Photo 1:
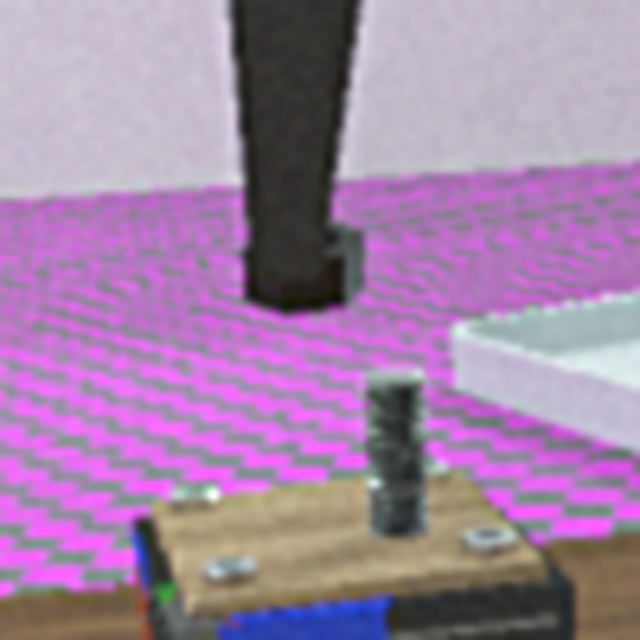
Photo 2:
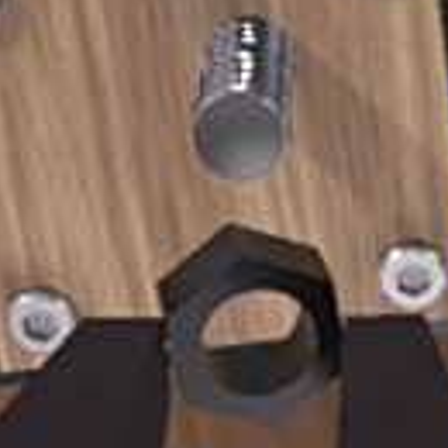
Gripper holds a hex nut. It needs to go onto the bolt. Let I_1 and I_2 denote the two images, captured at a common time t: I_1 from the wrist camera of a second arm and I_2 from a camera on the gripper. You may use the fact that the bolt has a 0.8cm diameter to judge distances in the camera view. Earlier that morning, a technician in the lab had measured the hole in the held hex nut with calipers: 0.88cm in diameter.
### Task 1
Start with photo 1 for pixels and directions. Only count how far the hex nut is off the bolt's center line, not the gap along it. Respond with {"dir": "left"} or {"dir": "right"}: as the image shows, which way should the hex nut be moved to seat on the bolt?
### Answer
{"dir": "right"}
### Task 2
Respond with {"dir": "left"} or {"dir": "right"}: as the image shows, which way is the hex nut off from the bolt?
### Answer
{"dir": "left"}
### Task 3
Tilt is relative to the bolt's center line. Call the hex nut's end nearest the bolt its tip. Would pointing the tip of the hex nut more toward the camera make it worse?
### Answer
No
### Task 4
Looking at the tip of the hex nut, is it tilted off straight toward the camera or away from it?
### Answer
Away
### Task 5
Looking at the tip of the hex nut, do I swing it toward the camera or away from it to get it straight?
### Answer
Toward
